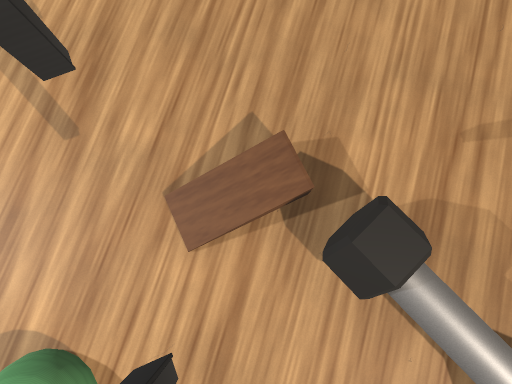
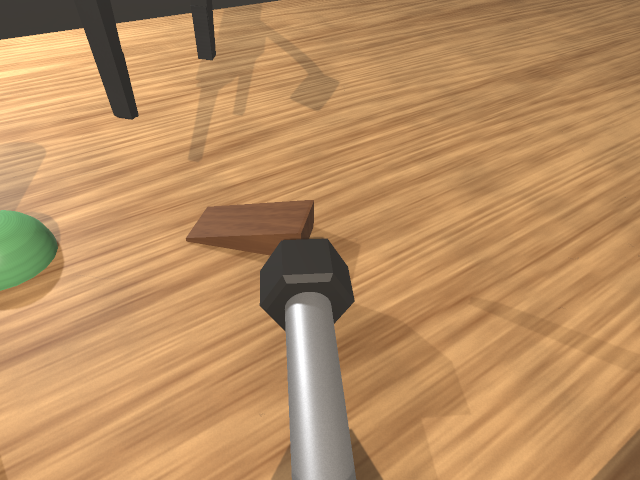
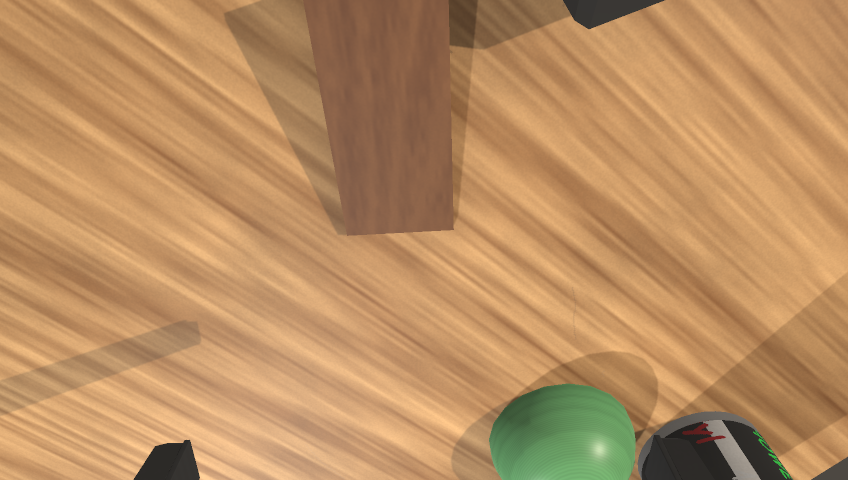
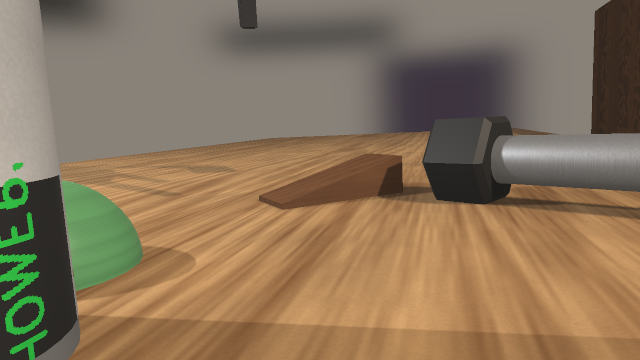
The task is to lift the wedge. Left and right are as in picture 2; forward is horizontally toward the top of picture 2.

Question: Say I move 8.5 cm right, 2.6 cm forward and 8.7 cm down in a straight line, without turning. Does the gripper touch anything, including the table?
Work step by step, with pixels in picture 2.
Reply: Path of the gripper's tip: (172, 84) to (324, 194)
Height above the table: 10.3 cm to 1.6 cm
After 11.6 cm, a finger hits the wedge at (302, 222).
Answer: Yes
